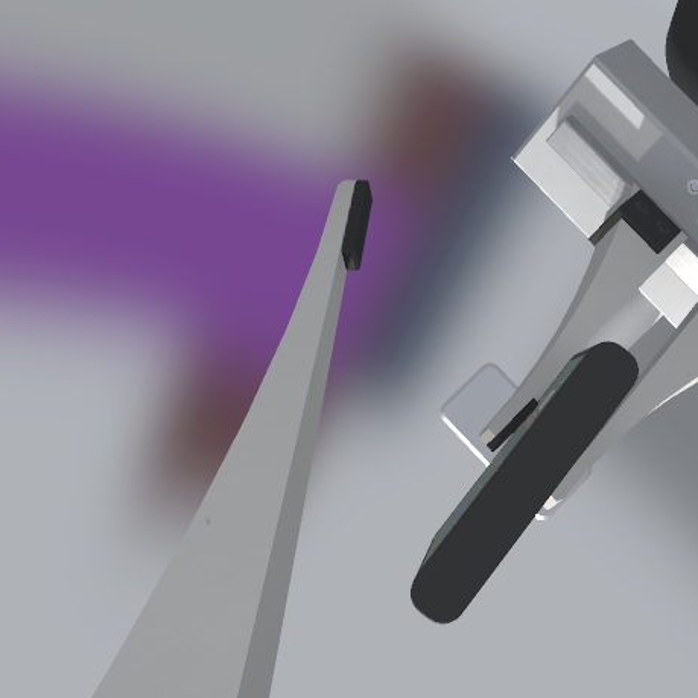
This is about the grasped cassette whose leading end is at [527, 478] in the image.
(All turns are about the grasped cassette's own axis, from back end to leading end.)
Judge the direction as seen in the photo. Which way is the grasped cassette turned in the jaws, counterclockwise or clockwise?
counterclockwise

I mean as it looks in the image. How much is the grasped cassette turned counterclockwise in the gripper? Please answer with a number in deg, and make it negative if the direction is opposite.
8.0

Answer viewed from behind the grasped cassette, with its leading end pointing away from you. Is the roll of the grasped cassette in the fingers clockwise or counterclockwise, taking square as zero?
clockwise
